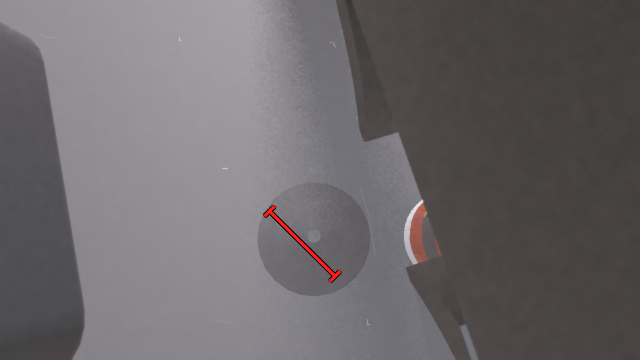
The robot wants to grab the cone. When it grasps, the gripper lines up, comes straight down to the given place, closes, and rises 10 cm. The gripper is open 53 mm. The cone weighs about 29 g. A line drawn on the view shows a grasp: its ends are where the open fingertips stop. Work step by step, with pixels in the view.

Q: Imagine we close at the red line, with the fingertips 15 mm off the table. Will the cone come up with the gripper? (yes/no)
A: Open fingertips: (269, 211) and (335, 276)
Way in: clear.
The fingers overlap it by 8 mm from their tips.
They meet a corner or a slope.
That's too steep for friction to hold.
Answer: no
